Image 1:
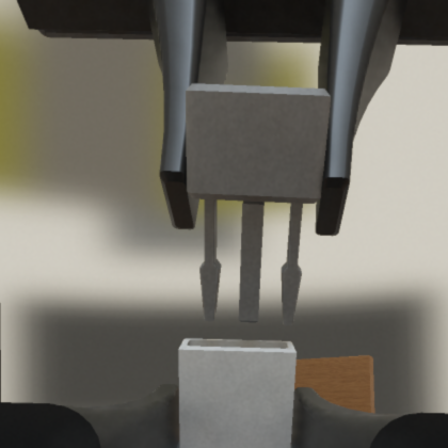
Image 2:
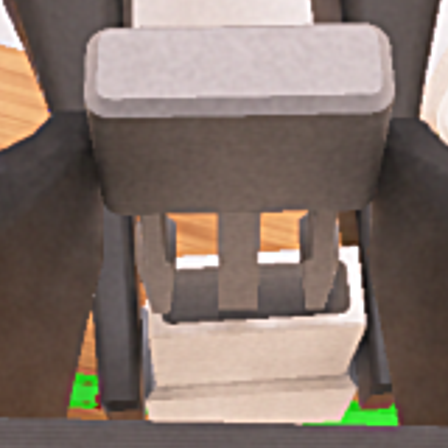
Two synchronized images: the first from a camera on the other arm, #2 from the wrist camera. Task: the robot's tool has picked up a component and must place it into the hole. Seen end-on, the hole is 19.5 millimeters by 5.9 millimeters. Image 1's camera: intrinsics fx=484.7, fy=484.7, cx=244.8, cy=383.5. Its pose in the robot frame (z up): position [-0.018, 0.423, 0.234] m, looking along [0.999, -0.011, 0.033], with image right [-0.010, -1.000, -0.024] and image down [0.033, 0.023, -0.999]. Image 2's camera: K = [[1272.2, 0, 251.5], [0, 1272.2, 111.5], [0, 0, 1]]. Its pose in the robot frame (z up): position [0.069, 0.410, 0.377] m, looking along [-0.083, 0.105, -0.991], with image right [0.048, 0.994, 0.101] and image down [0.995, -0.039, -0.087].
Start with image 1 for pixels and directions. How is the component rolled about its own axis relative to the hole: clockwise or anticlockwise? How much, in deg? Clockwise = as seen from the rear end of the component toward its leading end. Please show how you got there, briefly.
Across its leading end, its midline runs from [205, 316] to [292, 320]
Matched to the hole, that would run from [205, 317] to [292, 320]
So it's rolled about 2° clockwise
Answer: clockwise, 2 degrees
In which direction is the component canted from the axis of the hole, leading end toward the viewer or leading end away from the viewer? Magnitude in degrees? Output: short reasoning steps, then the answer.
If it were straight, the component would be seen about 80° from end-on
It's seen about 71° from end-on
Its rear end leans 80 - 71 = 9° toward the viewer, so its leading end points away from the viewer
Answer: away, 9 degrees
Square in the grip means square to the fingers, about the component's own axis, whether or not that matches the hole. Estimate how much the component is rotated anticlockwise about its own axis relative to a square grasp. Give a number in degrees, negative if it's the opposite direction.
3
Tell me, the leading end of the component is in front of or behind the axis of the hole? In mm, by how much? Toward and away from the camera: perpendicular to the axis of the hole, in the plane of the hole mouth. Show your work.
Image 1: leading end at [248, 318], hole at [237, 344]
Image 2: leading end at [237, 287], hole at [255, 291]
Let g be the gap along the axis, d the offset away from image 1's camera, and s the offset to the right in image 1
s ≈ 2.0 mm
In image 1 it looks 4.9 mm out along the axis: 0.98 g + 0.22 d = 4.9
In image 2 it looks 0.1 mm out along the axis: 0.28 g - 0.95 d - 0.17 s = 0.1
Solving: g = 4.8 mm, d = 0.9 mm
Answer: behind, 0.9 mm
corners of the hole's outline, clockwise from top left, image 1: [189, 339], [286, 342], [289, 348], [186, 346]
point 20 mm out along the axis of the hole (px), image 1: [240, 237]
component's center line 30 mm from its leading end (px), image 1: [255, 147]
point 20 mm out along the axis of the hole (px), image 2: [262, 228]
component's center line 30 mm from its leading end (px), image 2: [238, 124]
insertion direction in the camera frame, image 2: [-0.03, 0.41, 0.91]
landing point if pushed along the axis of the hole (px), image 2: [236, 300]
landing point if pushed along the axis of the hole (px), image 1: [247, 343]
